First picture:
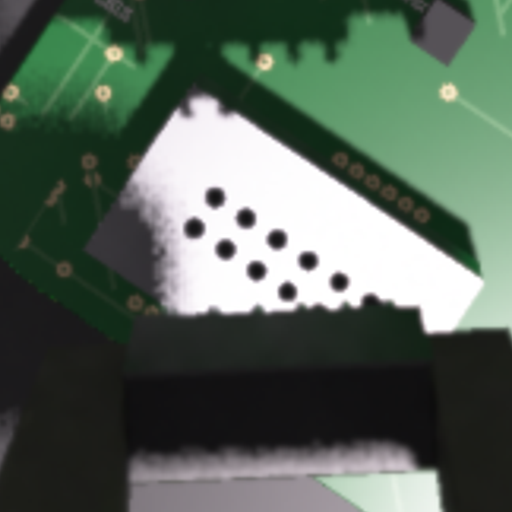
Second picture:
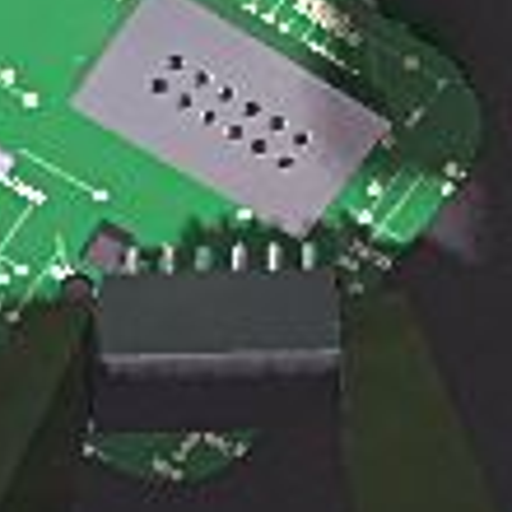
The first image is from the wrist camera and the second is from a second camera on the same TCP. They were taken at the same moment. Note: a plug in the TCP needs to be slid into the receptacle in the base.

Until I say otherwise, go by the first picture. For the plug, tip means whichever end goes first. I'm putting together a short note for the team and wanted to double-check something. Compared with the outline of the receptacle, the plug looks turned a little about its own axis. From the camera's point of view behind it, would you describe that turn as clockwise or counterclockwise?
Counterclockwise
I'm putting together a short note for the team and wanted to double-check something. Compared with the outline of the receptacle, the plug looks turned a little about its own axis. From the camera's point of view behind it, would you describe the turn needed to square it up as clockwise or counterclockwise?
Clockwise
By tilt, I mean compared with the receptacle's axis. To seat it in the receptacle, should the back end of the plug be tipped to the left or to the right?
left
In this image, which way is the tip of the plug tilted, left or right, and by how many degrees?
Left, 3 degrees
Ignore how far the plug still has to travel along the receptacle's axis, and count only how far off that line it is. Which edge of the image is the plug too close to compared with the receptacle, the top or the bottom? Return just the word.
top
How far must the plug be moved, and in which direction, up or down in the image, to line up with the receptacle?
2 mm down
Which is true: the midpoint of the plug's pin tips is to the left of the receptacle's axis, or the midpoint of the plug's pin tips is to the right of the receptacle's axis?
Right
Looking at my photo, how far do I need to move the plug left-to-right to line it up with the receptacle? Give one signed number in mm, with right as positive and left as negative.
-1 mm
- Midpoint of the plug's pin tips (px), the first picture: (280, 331)
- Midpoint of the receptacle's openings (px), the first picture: (282, 265)
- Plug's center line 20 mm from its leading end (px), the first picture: (280, 413)
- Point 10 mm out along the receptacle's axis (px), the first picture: (277, 292)
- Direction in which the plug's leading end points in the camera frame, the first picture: [0.00, -0.03, 1.00]
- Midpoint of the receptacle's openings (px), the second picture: (231, 113)
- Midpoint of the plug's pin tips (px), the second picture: (223, 267)
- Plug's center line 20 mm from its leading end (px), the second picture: (214, 381)
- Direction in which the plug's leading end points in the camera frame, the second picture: [-0.01, -0.30, 0.95]
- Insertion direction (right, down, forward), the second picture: [-0.06, -0.33, 0.94]
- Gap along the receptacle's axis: 30 mm
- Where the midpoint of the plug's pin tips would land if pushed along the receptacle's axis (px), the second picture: (219, 128)
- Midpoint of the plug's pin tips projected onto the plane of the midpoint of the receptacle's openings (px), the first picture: (296, 245)
